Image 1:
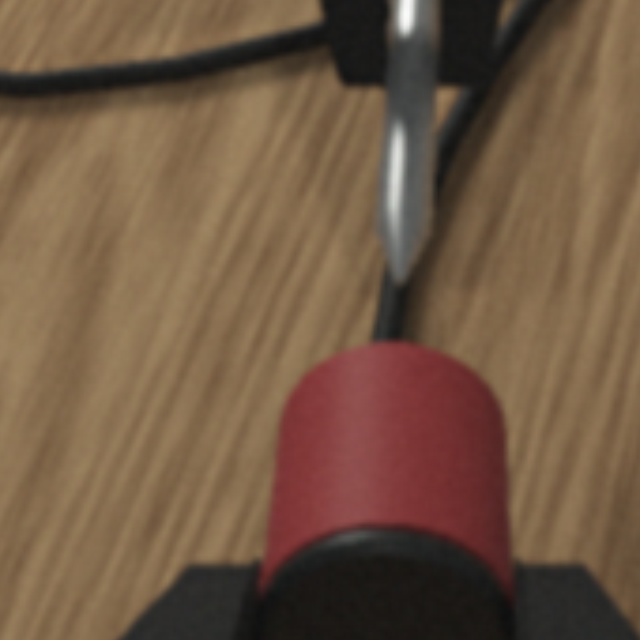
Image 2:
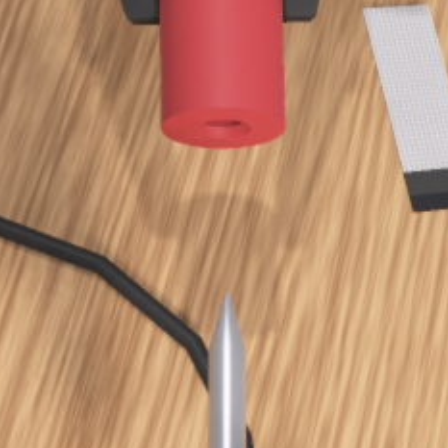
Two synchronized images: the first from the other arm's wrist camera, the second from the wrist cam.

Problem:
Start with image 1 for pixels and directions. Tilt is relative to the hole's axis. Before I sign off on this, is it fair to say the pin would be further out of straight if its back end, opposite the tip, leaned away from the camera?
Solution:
No
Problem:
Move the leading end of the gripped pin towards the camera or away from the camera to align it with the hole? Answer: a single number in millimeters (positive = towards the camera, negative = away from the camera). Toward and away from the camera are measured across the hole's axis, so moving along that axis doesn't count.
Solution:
+1.7
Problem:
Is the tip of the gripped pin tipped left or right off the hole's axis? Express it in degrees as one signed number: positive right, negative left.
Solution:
-1
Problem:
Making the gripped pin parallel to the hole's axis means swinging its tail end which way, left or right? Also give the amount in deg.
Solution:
1 deg left
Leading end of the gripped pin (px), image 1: [399, 282]
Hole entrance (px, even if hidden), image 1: [393, 435]
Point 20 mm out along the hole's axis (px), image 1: [398, 306]
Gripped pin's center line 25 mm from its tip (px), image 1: [408, 140]
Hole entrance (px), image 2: [223, 129]
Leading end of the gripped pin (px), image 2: [227, 294]
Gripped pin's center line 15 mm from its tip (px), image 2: [227, 385]
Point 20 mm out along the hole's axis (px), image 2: [225, 250]
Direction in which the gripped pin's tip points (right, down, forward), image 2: [-0.01, -0.99, 0.17]
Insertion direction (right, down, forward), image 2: [-0.02, -1.00, 0.09]
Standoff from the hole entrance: 26.8 mm
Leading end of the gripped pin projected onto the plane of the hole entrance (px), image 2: [224, 132]
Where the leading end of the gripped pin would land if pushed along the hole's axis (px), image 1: [392, 450]
